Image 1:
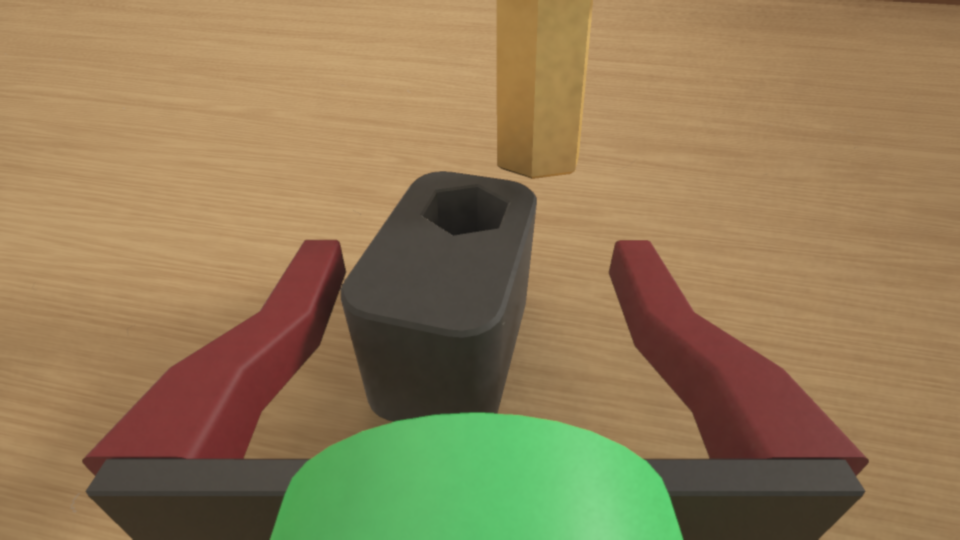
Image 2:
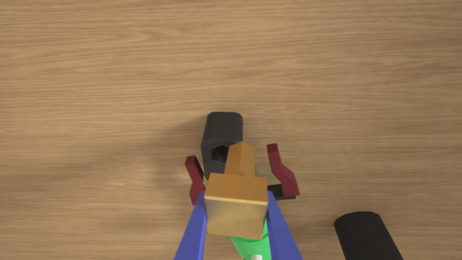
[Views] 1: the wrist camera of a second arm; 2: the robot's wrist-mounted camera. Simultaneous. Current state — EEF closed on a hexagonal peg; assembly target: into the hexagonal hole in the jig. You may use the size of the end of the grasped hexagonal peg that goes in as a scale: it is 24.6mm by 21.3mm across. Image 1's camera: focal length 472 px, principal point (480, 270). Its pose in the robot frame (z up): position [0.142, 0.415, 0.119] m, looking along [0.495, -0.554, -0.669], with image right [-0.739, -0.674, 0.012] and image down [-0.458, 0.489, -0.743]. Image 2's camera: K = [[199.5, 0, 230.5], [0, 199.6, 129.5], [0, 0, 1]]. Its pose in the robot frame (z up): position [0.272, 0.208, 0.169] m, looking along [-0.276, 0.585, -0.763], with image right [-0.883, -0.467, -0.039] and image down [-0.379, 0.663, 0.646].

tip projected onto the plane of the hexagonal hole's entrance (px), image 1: (535, 191)
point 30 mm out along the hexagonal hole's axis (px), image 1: (465, 103)
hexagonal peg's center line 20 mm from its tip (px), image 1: (541, 90)
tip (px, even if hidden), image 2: (242, 152)
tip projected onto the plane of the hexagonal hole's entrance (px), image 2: (242, 144)
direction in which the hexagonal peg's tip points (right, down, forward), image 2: [0.11, -0.52, 0.85]
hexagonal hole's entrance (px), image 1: (466, 207)
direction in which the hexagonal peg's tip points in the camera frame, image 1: [0.02, 0.84, 0.54]
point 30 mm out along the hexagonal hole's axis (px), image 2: (220, 182)
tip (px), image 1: (538, 164)

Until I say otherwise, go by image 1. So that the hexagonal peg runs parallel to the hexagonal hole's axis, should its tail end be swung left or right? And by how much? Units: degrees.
2.6 deg right

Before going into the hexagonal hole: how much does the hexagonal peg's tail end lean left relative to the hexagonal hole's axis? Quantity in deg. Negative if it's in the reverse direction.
2.6
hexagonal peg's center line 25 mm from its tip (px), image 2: (239, 172)
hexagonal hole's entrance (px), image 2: (222, 155)

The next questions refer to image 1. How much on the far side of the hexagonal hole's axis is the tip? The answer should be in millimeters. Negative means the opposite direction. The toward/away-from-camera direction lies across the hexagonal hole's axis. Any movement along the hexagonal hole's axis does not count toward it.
10.4

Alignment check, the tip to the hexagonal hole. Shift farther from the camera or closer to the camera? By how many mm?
10.4 mm closer

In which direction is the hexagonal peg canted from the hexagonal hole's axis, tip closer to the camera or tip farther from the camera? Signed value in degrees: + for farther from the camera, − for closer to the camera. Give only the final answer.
-9.3

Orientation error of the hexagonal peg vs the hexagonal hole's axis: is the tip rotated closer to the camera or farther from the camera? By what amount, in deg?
9.3 deg closer
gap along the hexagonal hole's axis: 8.7 mm

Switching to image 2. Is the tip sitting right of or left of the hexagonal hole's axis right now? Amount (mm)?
17.0 mm right

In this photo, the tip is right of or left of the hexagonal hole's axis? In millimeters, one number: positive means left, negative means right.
-17.0
